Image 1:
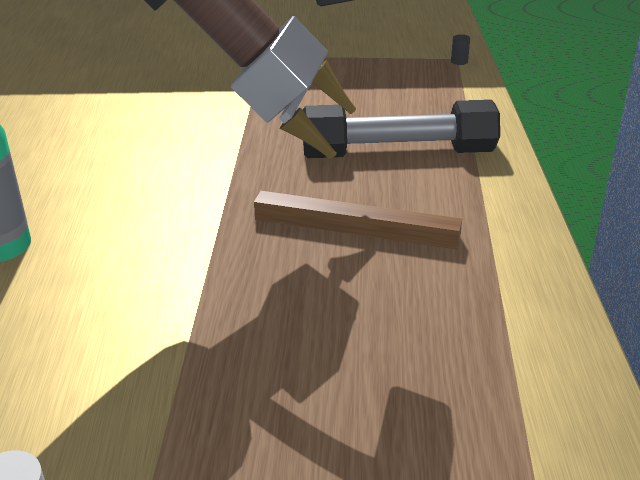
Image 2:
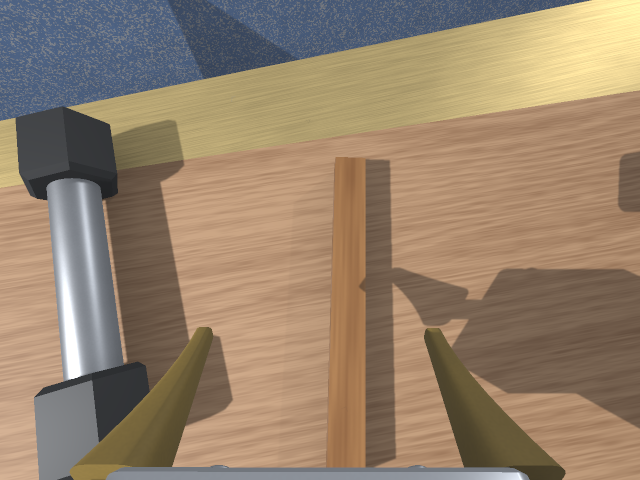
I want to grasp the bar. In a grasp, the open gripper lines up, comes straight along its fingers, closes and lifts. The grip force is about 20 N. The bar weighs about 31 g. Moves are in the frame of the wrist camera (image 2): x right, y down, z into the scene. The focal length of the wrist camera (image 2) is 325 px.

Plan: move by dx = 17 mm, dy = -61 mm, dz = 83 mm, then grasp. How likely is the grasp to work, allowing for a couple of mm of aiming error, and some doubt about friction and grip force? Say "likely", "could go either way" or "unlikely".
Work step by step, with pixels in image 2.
Open fingertips: [288, 188] and [407, 188]
Their height above the table: 12 mm
Way in: clear.
The fingers overlap it by 11 mm from their tips.
Width at the pads: 17 mm
Once gripped, the pads press on it head-on.
Weight: about 31 g
Center of mass: [347, 303]
The pads can hold that.
Answer: likely

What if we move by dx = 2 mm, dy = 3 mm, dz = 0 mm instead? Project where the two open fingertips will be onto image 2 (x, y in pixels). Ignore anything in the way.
[219, 342] and [431, 343]

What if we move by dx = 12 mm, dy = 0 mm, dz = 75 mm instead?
[278, 295] and [403, 295]
